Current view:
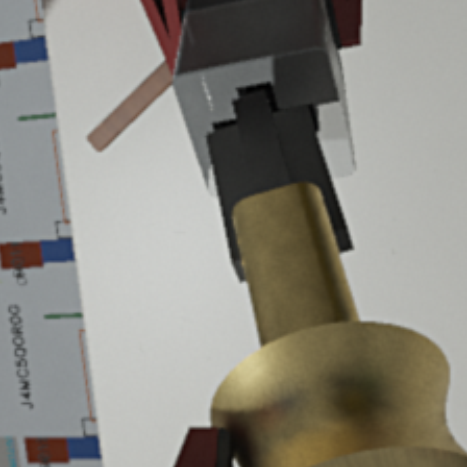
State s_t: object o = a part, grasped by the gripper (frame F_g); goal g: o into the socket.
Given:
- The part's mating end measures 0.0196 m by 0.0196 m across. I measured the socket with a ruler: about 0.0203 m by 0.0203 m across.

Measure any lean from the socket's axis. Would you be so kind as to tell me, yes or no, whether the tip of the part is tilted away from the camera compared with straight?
No
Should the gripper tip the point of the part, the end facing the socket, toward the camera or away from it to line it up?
Away from it
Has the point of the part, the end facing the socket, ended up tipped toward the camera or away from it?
Toward the camera
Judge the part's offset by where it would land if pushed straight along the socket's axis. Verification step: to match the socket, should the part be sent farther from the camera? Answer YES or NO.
YES
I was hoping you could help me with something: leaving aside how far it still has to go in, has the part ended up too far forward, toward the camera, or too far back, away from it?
forward
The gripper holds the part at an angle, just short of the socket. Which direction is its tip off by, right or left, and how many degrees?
Left, 12 degrees
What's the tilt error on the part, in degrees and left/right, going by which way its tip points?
12° left
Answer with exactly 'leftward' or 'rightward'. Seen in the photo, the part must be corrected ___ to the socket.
rightward
